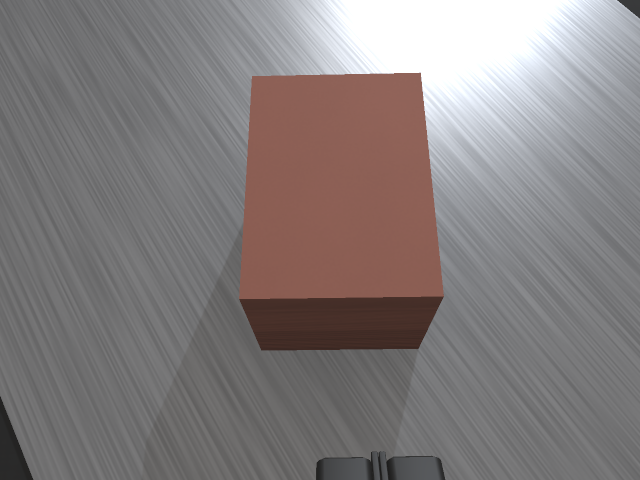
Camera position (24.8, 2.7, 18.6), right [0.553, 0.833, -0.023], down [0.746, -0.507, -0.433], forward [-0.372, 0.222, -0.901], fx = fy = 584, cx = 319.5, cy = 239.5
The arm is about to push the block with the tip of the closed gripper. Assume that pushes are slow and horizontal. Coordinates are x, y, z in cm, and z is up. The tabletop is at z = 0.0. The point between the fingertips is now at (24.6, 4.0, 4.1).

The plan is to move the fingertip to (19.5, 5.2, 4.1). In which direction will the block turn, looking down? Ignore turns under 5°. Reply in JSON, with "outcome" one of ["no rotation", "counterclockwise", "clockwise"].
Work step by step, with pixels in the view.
The push goes from (377, 477) to (301, 278).
In the view, it goes mostly up.
The center of mass is at (338, 217). Projected to the push's height, it's at (338, 190).
The push's line passes left of the center of mass.
Pushing up, left of the center of mass, turns it clockwise.
Answer: {"outcome": "clockwise"}
